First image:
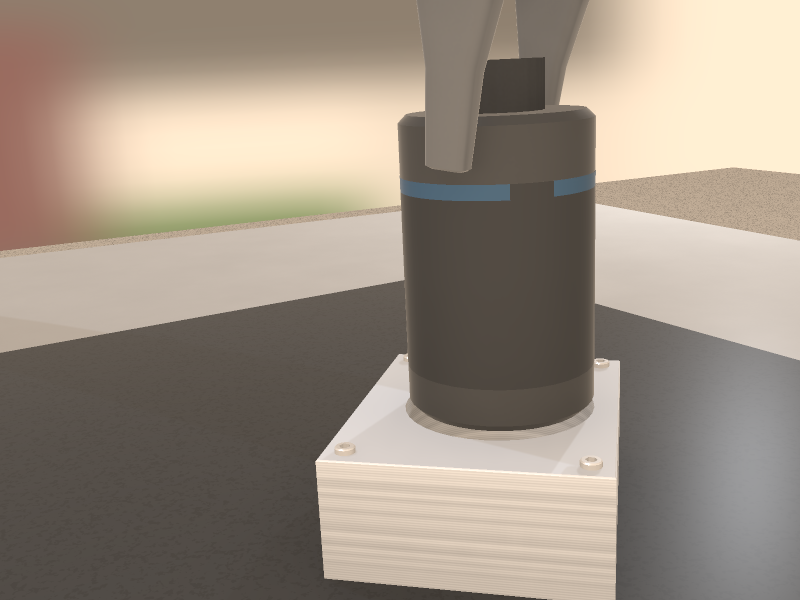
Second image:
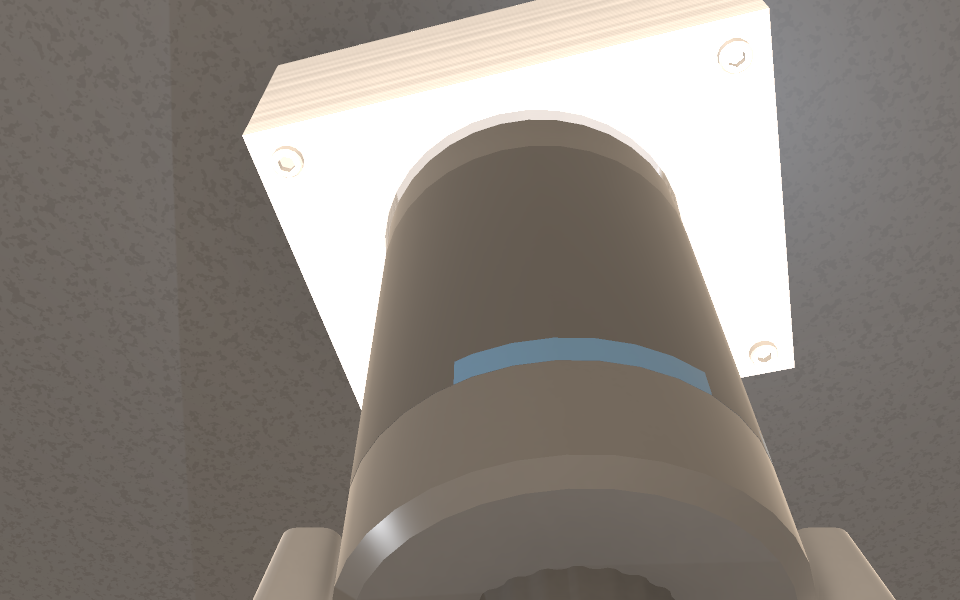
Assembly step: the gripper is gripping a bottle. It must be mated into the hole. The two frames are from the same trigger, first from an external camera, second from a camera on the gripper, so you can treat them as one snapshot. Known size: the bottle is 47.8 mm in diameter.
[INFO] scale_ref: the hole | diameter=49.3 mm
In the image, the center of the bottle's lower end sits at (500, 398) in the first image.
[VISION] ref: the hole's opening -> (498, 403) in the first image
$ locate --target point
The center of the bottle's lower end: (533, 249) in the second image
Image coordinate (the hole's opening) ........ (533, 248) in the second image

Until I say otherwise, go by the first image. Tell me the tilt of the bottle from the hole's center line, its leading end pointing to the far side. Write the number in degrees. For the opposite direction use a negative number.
0

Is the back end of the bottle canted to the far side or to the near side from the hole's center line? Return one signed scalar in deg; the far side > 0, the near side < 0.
0

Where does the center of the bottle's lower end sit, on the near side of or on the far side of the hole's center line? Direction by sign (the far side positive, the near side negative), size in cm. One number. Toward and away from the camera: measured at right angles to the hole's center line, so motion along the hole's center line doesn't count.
-0.03

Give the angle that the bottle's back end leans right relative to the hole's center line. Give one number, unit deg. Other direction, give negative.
0

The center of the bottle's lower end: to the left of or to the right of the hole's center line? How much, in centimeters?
right, 0.06 cm
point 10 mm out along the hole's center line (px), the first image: (498, 367)
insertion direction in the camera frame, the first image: [0.05, 0.97, 0.24]
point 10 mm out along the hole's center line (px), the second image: (536, 281)
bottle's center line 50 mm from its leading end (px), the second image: (555, 467)
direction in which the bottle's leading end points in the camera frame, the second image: [0.00, -0.57, 0.82]
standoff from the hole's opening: 0.14 cm
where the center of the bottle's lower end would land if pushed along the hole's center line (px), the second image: (533, 245)
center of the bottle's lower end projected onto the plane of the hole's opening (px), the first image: (500, 403)

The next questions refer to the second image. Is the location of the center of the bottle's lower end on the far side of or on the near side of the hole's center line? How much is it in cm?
near side, 0.06 cm

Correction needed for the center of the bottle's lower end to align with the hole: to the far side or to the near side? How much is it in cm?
far side, 0.06 cm
